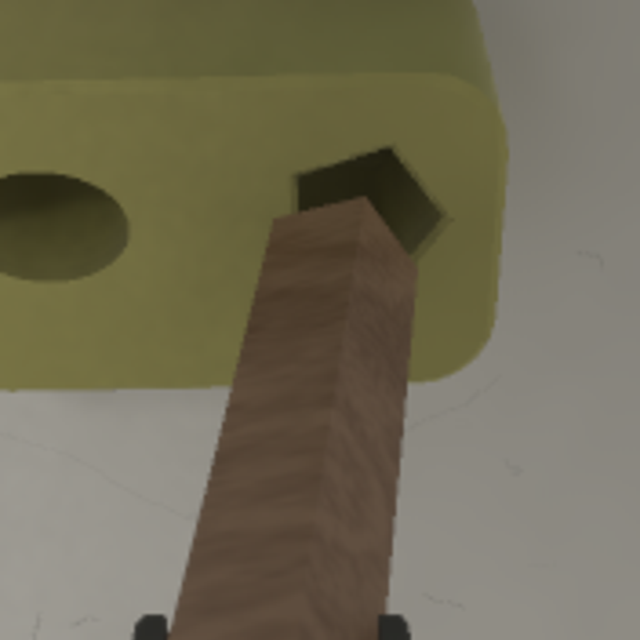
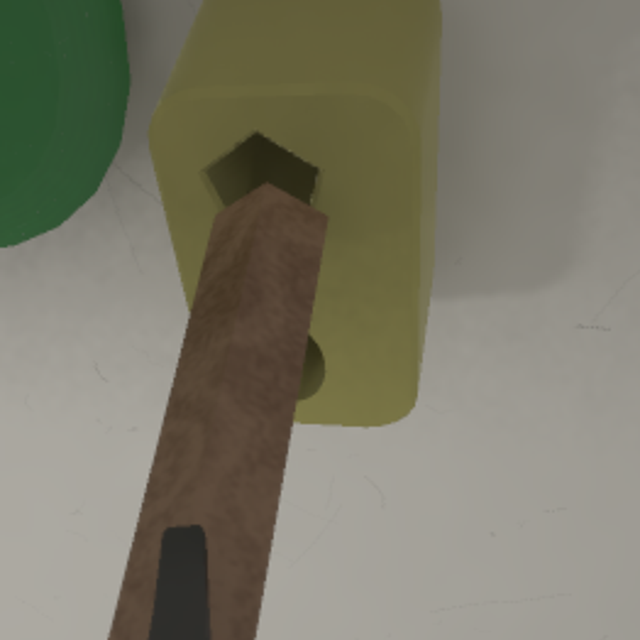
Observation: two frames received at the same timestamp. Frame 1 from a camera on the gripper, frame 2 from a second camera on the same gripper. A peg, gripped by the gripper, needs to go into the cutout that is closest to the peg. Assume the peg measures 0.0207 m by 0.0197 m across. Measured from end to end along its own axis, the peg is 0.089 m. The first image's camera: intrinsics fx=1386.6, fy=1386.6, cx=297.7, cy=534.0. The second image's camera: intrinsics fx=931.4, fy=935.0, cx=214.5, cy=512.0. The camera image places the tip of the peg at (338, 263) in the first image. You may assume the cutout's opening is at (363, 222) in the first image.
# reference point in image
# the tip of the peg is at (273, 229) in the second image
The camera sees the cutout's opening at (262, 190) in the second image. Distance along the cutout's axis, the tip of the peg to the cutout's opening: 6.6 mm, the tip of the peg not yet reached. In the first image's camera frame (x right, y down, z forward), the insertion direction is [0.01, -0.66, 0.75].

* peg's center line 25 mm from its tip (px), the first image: (319, 369)
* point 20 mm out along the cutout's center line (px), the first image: (368, 298)
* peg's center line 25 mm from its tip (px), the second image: (250, 337)
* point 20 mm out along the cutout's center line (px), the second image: (241, 262)
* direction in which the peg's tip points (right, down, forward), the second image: [0.18, -0.87, 0.47]
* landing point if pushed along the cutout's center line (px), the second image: (279, 207)
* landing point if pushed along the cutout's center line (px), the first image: (337, 240)
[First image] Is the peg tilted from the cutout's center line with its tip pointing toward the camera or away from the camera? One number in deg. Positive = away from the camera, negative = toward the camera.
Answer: -1
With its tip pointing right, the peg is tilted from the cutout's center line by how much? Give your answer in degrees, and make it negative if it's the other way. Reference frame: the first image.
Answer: 6
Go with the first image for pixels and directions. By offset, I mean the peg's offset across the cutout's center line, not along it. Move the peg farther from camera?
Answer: No
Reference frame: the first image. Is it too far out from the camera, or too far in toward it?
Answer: Too far out from the camera, 3 mm.
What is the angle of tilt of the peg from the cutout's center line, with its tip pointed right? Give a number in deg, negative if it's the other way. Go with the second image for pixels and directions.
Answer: -3
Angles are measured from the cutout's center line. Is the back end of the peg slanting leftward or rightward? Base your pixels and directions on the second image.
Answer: It slants rightward.
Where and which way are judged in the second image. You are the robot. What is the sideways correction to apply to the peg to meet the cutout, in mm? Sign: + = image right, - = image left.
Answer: -4 mm
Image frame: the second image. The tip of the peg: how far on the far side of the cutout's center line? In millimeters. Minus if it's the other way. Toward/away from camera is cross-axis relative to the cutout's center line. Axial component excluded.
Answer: 2
